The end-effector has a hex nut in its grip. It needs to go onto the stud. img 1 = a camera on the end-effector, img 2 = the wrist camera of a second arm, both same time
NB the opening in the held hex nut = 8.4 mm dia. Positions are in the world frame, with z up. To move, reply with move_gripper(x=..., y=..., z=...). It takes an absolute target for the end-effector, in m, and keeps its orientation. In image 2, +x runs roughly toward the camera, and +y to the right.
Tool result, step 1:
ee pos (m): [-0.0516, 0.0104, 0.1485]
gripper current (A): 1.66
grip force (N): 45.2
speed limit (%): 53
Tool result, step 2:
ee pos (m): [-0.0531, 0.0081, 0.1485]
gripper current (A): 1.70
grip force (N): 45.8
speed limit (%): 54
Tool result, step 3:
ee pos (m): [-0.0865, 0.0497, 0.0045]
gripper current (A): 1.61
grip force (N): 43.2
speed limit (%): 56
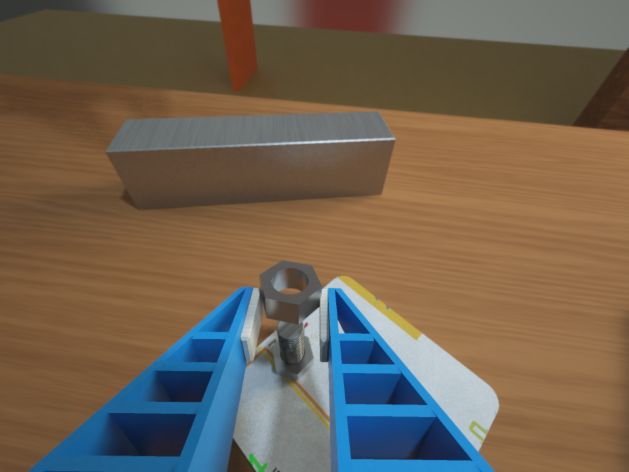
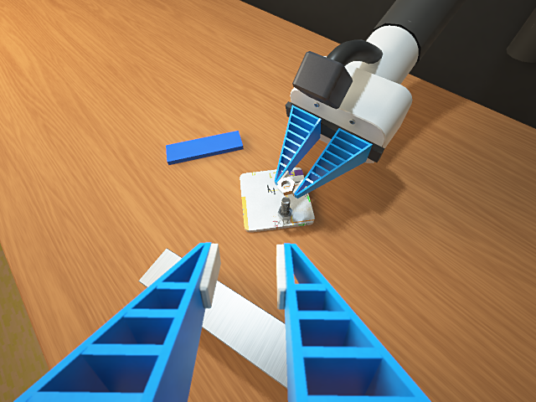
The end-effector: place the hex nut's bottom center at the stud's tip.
move_gripper(x=-0.0852, y=0.0495, z=-0.0124)
